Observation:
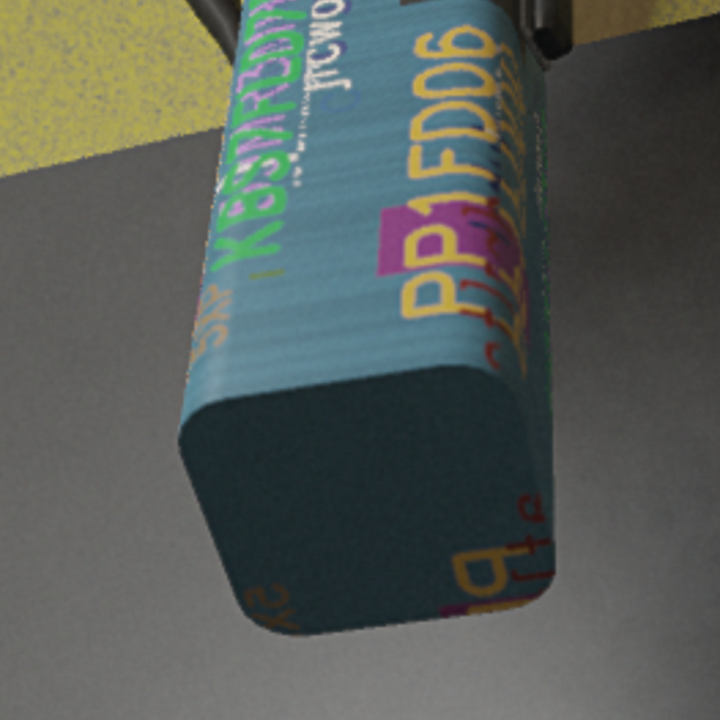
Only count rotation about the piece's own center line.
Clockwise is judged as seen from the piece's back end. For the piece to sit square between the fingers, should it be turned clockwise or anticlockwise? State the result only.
clockwise
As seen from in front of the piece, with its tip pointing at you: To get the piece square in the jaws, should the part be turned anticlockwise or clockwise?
anticlockwise
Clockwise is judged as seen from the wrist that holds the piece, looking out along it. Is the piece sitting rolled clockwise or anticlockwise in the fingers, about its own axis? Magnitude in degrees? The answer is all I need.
18° anticlockwise
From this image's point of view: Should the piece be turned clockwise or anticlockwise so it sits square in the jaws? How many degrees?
18° anticlockwise
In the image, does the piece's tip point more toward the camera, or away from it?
toward
